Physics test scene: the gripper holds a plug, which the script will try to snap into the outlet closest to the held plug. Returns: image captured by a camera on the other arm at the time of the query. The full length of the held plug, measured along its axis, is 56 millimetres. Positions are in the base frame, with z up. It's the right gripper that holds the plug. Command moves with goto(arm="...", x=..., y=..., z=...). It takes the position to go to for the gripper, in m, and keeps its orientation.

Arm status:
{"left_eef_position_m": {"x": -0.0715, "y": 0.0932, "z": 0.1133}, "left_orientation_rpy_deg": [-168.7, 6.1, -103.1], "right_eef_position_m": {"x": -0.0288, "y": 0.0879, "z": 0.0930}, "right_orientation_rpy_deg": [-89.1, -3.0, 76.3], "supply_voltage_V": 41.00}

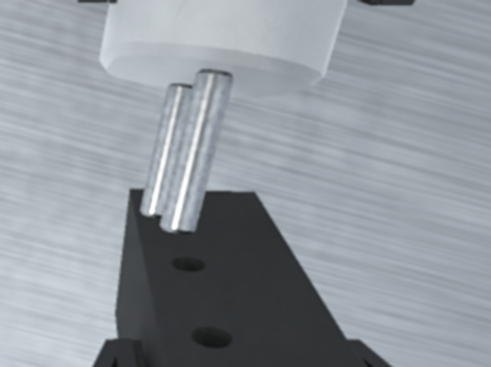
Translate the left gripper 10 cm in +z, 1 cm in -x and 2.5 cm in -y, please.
goto(arm="left", x=-0.0815, y=0.0682, z=0.2133)
